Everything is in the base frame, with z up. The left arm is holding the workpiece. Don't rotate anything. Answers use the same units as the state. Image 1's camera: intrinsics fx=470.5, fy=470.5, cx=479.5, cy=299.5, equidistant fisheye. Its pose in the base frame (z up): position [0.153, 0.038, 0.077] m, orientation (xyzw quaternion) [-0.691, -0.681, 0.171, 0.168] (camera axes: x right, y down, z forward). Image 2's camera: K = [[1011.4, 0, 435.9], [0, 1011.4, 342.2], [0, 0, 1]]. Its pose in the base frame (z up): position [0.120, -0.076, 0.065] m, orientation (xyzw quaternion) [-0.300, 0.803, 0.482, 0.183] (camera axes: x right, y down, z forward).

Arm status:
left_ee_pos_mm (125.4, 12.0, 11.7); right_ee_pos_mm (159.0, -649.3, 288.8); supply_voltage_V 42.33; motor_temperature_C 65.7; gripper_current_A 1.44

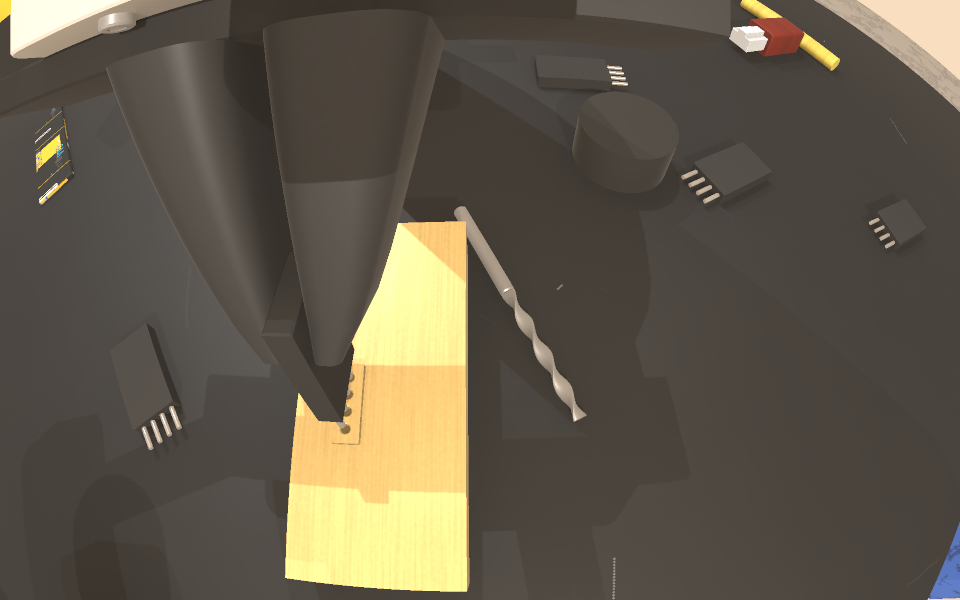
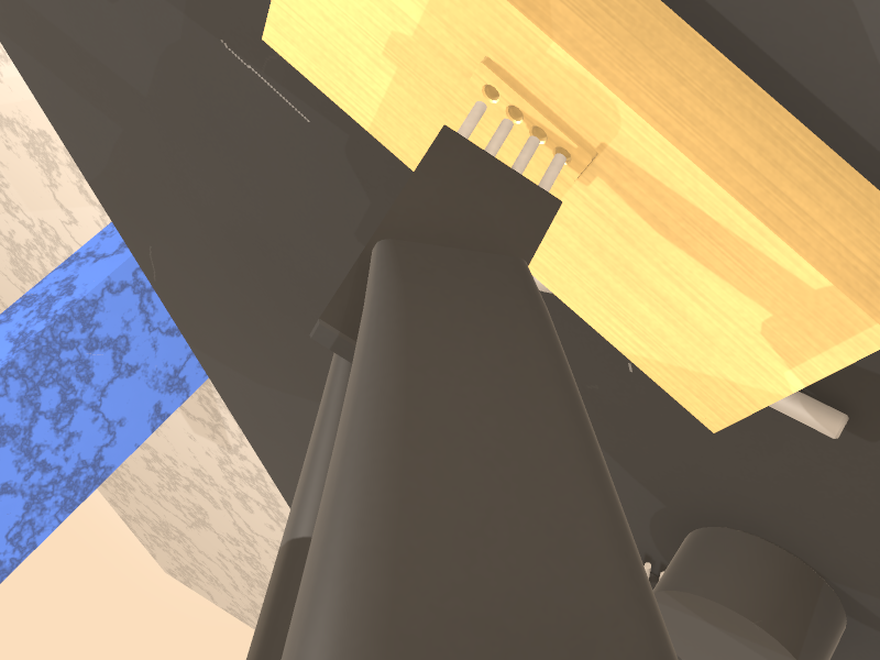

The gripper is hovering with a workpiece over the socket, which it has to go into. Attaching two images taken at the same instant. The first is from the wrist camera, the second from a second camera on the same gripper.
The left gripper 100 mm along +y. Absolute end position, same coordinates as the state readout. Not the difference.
(125.4, 112.0, 11.7)
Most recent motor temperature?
65.7 C
